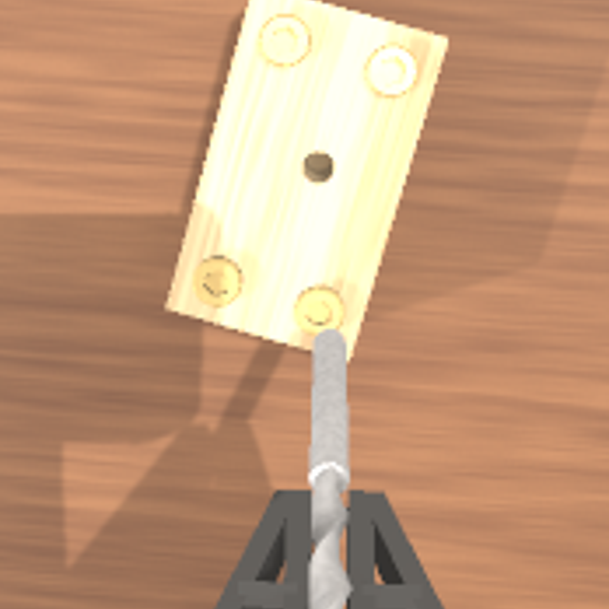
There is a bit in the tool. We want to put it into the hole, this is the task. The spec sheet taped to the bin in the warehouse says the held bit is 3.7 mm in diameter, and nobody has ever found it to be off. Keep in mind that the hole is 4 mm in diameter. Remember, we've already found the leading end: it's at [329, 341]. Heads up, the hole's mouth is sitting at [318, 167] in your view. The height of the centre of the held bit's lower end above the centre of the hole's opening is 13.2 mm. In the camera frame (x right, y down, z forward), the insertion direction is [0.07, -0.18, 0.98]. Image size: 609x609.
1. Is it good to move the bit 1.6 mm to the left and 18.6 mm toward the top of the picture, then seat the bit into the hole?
Not yet. Tilt the bit's rear end 12° toward the top of the picture, pivoting on its leading end. Then make that move, and push it straight in.
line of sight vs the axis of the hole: 6°
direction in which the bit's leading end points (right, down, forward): [0.07, -0.39, 0.92]
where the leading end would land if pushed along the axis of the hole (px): [329, 313]
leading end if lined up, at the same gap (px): [317, 180]
